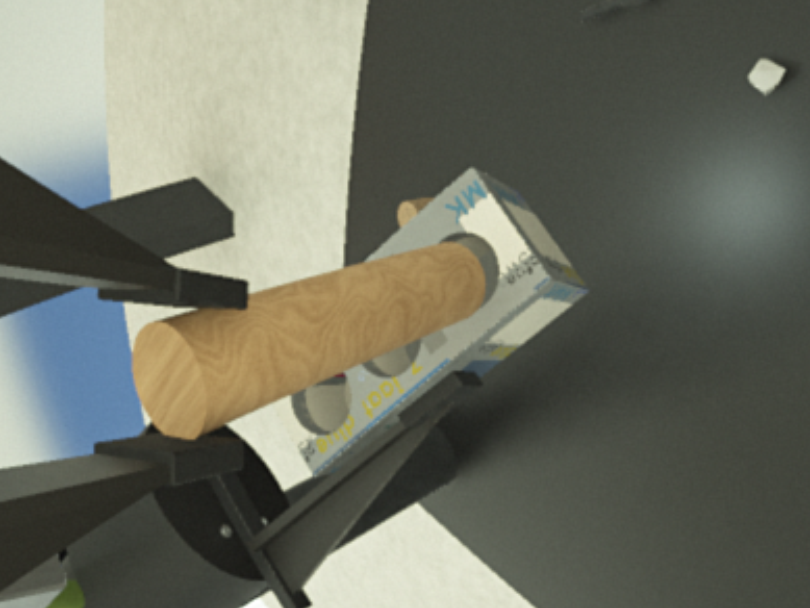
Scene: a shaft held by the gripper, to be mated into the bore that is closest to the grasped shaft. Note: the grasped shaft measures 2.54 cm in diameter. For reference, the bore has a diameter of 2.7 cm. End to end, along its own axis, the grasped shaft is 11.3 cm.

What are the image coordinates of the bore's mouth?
[461, 273]
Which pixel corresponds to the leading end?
[451, 281]
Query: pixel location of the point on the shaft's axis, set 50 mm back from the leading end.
[351, 315]
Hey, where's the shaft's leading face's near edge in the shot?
[485, 290]
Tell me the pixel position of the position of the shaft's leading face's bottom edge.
[448, 320]
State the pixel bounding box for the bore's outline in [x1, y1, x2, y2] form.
[424, 231, 499, 315]
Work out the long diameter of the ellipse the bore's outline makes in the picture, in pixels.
84 px
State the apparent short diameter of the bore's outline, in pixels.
74 px
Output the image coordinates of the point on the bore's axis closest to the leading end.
[454, 271]
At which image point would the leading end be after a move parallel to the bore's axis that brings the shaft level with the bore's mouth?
[457, 283]
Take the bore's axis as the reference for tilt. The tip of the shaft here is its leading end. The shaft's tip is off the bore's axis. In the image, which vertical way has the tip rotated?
Up
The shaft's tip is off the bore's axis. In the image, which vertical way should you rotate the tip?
Down
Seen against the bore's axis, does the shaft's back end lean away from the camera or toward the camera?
away
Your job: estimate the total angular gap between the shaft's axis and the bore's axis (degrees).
16 deg
